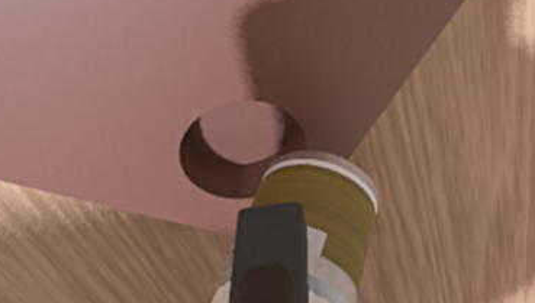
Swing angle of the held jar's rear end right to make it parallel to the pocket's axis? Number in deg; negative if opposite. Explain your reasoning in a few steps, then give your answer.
Leading end at (324, 184)
10 mm back along its center line: (310, 226)
If it were straight, that would be at (335, 221)
The difference has a component of 25.5 px left
At about 5.79 px/mm, that's 25.5 / 5.79 = 4.4 mm
Its rear end leans asin(4.4 / 10) = 26° that way, so its leading end points right
Answer: 26

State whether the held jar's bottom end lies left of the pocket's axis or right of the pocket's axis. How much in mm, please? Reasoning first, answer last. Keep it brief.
Leading end at (324, 184), pocket at (245, 153)
Gap along the axis ≈ 11.2 mm
Pushed straight in, it lands at (313, 148)
Its miss has a component of 68.2 px right
Scale that way ≈ 5.1 px/mm
Offset = 68.2 / 5.1 = 13.4 mm
Answer: 13.4 mm right

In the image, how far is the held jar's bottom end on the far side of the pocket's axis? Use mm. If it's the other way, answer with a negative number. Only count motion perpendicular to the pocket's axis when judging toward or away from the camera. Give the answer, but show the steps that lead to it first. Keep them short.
Leading end at (324, 184), pocket at (245, 153)
Gap along the axis ≈ 11.2 mm
Pushed straight in, it lands at (313, 148)
Its miss has a component of 9.9 px farther from the camera
Scale that way ≈ 3.9 px/mm
Offset = 9.9 / 3.9 = 2.5 mm
Answer: 2.5

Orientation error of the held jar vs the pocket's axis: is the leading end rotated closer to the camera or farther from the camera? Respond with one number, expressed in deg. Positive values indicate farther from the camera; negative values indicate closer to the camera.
-5

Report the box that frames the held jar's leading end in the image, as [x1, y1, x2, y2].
[279, 151, 370, 213]

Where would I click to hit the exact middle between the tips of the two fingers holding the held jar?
(289, 275)

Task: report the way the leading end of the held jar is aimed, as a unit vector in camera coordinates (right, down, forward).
[0.16, -0.67, 0.73]

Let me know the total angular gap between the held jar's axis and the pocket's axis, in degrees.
27
